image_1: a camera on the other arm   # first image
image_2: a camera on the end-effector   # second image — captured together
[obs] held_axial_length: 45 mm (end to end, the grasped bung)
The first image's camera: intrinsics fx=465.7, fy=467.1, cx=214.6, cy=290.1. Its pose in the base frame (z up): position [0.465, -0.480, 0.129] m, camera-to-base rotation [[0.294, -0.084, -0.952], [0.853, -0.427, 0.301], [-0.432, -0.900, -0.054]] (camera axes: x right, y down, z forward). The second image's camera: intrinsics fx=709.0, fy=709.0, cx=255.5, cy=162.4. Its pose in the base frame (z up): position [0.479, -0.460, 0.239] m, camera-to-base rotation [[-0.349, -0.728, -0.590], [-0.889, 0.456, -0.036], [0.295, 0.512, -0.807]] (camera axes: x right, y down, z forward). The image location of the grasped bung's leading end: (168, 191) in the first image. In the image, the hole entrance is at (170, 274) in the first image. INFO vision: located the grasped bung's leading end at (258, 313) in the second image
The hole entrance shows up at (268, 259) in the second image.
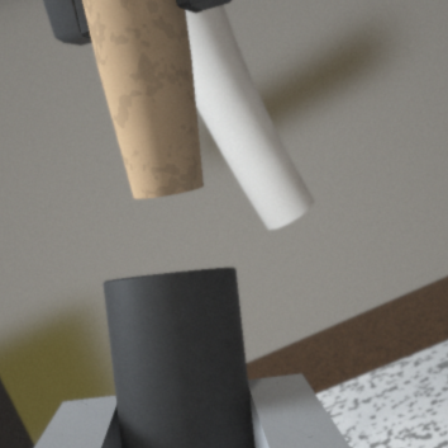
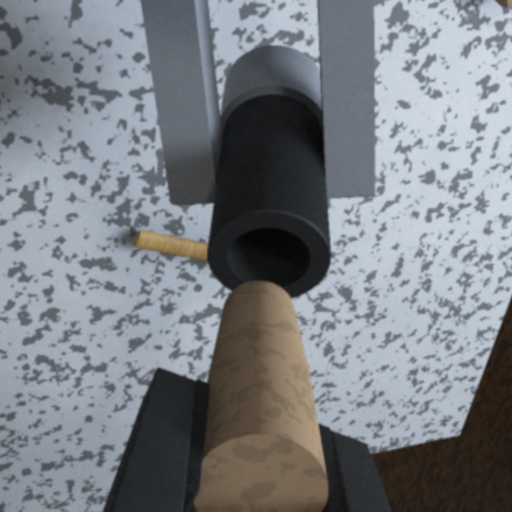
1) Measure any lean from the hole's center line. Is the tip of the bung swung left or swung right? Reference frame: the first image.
It's swung right.

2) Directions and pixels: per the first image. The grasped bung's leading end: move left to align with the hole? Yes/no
Yes

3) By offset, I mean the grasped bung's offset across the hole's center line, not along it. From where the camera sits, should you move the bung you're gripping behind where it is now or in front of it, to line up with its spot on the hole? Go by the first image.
Behind

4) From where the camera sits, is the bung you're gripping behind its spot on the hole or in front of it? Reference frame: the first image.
In front

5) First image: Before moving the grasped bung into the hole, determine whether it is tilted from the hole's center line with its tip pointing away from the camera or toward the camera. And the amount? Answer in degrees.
Away, 17.1°

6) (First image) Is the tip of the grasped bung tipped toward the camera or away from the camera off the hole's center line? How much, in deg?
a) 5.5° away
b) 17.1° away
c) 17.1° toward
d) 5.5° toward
b

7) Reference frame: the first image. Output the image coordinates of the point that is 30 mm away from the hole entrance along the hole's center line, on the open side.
(153, 121)

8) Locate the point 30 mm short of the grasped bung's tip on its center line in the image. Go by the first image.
(137, 18)

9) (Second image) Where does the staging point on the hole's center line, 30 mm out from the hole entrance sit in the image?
(265, 377)

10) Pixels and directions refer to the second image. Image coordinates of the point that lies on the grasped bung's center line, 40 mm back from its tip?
(259, 462)

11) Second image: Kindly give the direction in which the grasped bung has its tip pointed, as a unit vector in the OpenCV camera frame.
[0.00, -0.31, 0.95]

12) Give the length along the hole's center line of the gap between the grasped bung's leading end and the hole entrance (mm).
16 mm

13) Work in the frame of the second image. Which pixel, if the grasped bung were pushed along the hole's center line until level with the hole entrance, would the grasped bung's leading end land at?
(261, 255)

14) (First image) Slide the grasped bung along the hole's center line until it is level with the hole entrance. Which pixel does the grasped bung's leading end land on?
(177, 273)
